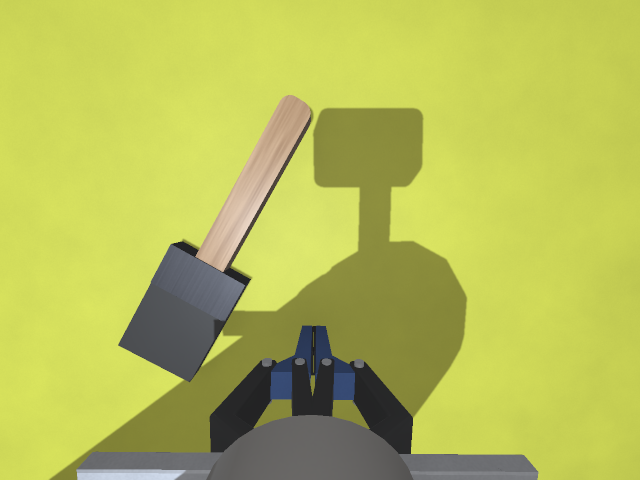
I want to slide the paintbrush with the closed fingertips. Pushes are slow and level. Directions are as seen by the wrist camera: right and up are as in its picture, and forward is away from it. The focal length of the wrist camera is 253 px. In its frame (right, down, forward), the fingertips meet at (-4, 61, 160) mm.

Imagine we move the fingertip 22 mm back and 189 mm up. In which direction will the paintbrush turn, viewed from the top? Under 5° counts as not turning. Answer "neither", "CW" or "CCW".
neither
